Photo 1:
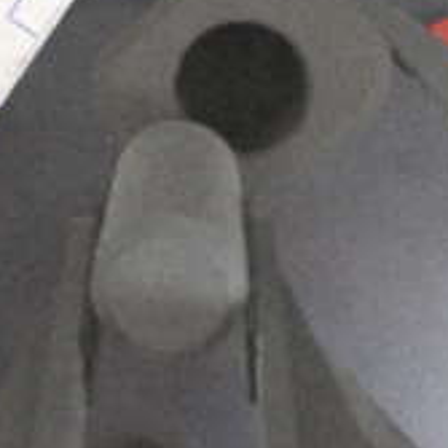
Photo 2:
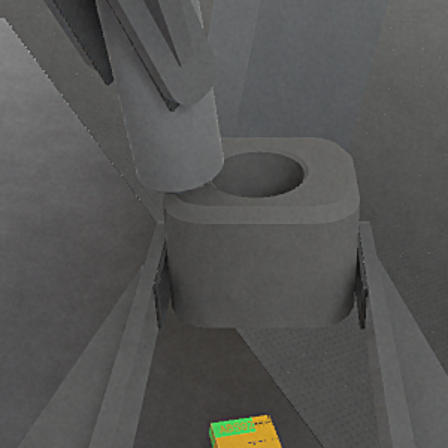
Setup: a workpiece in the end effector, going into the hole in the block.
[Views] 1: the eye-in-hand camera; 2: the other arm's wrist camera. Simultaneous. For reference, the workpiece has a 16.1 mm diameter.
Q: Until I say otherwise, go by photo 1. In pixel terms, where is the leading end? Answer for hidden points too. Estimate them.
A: (178, 174)

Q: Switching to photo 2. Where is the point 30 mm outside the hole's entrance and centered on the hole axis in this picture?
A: (254, 19)

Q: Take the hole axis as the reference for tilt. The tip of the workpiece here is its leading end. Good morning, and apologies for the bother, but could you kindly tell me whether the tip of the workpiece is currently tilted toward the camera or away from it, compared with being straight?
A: Away

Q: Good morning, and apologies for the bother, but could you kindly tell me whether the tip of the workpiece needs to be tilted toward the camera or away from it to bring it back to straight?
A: Toward

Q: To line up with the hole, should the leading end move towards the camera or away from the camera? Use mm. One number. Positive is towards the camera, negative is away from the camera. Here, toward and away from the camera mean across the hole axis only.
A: -1.5

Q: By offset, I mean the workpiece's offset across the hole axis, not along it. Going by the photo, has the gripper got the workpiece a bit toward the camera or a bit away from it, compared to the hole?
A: A bit toward the camera, 1.5 mm.

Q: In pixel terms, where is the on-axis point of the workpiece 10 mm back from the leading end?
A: (173, 129)

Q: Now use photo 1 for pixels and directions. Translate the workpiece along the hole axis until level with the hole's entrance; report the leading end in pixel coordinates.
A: (178, 173)

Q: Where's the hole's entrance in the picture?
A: (241, 88)

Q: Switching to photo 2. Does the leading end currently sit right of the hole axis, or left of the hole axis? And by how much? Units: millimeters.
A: left, 14.1 mm

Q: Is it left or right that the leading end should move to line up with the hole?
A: right

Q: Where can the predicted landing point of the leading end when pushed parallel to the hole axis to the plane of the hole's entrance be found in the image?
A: (182, 178)

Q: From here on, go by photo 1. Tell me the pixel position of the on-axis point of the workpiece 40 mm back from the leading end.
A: (168, 288)

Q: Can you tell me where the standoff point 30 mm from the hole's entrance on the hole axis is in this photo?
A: (247, 114)

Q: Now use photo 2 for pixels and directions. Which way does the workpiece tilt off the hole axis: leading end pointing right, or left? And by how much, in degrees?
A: right, 5°

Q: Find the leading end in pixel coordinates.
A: (182, 174)

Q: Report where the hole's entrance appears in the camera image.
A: (257, 170)
